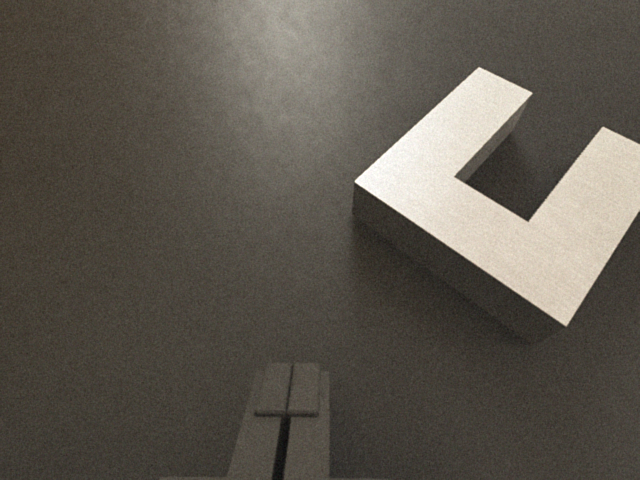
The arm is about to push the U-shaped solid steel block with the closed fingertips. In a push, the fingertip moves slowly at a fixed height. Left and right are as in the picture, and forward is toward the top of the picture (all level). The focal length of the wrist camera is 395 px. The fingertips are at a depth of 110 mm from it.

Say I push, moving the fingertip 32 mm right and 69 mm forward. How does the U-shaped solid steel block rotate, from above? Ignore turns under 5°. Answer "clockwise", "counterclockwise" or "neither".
clockwise

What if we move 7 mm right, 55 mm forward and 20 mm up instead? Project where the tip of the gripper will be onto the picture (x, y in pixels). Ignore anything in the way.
(316, 187)
